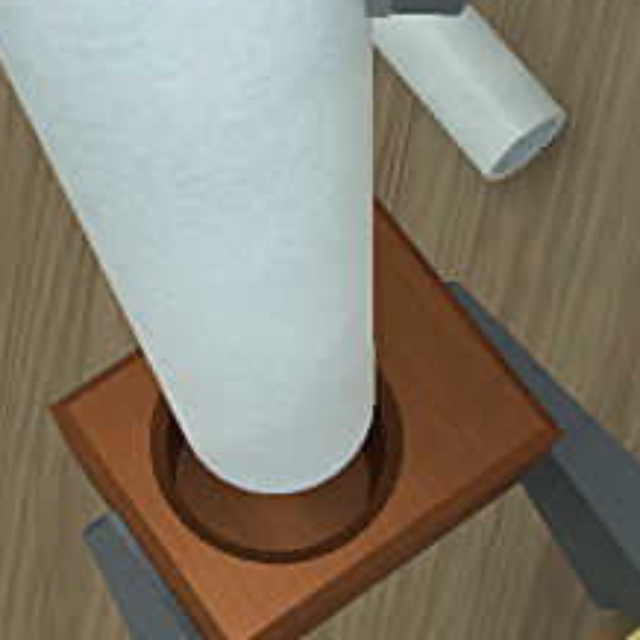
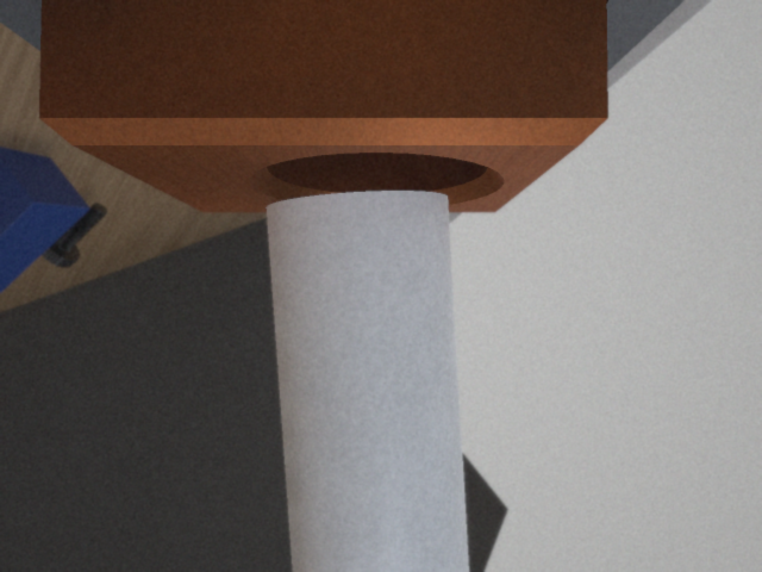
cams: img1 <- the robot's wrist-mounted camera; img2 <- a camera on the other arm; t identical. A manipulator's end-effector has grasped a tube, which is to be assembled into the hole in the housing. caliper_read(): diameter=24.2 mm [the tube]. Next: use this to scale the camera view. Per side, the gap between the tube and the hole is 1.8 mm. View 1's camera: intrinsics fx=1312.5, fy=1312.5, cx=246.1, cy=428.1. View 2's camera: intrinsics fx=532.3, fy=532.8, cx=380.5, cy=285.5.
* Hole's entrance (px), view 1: [276, 438]
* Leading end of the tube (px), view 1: [276, 399]
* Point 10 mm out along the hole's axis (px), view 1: [278, 416]
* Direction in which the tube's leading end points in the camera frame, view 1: [0.09, 0.28, 0.95]
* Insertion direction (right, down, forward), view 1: [0.00, 0.26, 0.97]
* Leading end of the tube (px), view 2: [357, 203]
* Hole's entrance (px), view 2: [377, 187]
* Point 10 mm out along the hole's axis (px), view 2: [377, 265]
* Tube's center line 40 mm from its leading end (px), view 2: [376, 494]
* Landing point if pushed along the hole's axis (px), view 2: [357, 193]
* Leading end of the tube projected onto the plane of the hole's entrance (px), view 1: [275, 402]

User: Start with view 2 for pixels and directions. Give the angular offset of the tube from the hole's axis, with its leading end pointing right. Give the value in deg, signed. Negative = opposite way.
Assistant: -4

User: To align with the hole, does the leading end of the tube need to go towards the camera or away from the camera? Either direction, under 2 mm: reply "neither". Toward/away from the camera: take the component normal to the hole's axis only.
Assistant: Towards

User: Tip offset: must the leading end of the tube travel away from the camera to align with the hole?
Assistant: No

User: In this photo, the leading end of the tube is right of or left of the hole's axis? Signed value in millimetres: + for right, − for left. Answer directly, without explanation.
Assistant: -3

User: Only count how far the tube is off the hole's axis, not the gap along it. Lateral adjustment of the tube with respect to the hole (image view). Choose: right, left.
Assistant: Right

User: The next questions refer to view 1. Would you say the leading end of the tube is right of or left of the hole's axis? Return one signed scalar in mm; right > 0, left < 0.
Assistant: 0

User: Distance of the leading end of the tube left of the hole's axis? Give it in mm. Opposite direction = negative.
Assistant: 0

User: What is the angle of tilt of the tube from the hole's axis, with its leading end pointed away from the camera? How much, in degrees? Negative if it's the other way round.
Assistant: -1

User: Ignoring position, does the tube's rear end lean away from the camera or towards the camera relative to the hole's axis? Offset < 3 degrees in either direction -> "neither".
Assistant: neither
